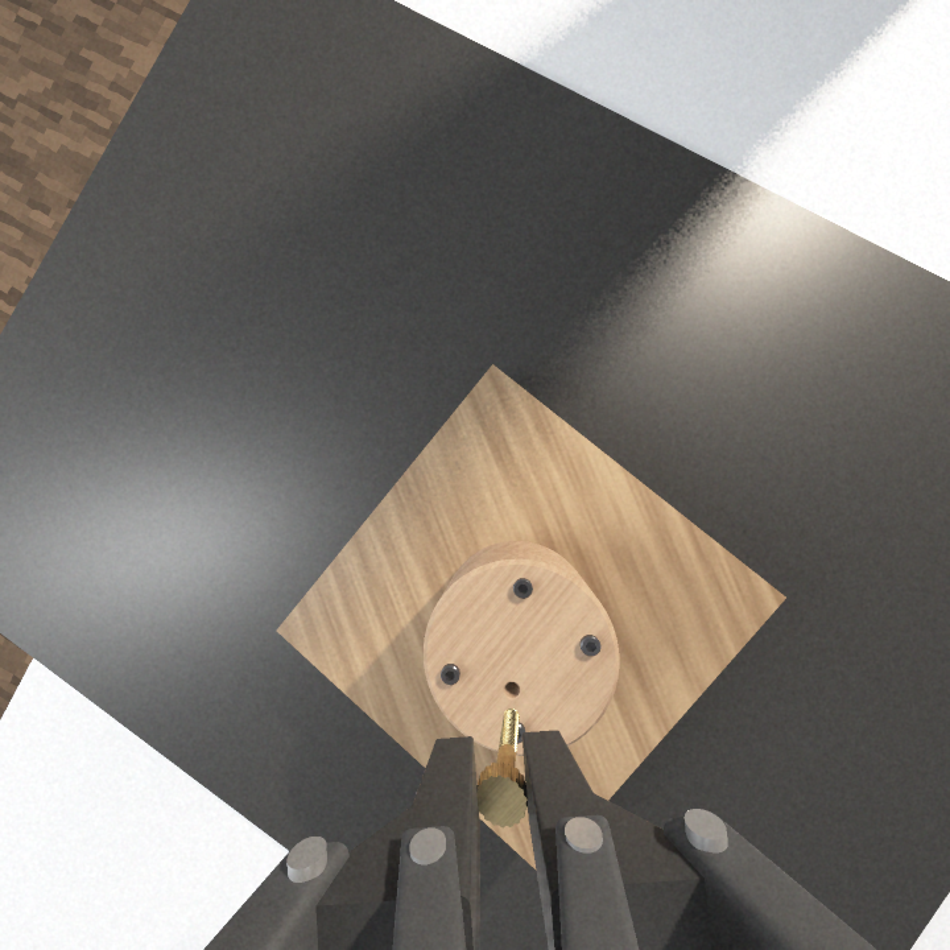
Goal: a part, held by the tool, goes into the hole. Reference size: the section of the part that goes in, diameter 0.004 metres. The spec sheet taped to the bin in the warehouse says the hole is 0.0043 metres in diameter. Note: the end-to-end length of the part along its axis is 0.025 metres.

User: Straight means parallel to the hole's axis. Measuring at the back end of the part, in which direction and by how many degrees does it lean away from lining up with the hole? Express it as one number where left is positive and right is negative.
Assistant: +4.7°
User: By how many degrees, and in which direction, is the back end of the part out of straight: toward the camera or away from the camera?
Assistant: 1.8°, away from the camera
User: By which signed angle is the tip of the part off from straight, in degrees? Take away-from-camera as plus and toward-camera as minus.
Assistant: -1.8°
